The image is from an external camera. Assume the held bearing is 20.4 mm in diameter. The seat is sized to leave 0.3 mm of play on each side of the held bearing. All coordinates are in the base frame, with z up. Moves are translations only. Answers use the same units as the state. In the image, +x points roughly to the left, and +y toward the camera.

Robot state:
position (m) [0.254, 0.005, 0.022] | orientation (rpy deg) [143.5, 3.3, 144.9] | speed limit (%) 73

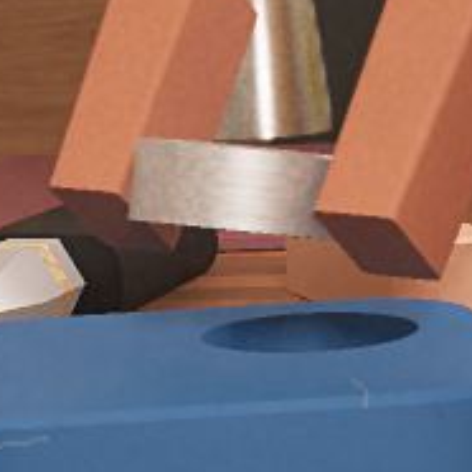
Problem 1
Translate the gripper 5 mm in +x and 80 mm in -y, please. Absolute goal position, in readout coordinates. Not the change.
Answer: [0.259, -0.075, 0.022]
